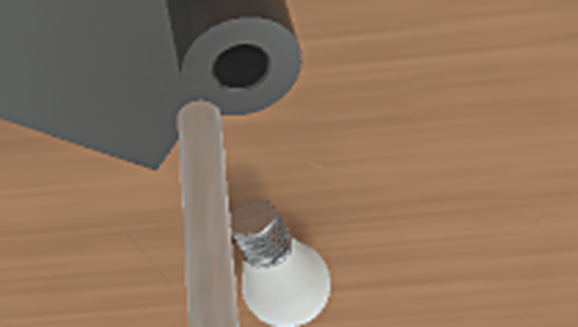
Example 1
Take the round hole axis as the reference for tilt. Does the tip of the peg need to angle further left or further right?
Further left

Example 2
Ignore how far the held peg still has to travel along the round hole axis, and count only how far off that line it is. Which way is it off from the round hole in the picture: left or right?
Left

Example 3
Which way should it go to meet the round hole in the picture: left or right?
Right

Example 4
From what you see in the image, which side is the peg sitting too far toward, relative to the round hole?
The left
